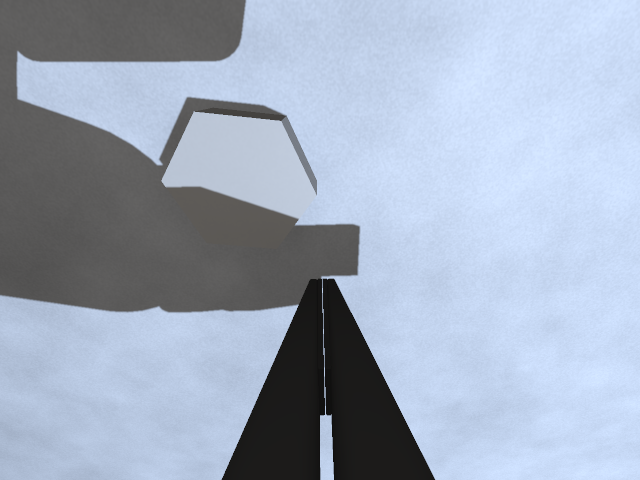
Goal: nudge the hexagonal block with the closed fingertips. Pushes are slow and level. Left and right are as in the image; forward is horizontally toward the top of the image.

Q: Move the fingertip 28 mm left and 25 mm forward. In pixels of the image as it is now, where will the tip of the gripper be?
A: (222, 230)

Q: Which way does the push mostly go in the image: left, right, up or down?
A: left

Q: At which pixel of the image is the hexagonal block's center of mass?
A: (245, 180)

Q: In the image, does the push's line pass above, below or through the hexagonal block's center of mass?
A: Below it

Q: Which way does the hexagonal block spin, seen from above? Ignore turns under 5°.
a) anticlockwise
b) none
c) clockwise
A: c
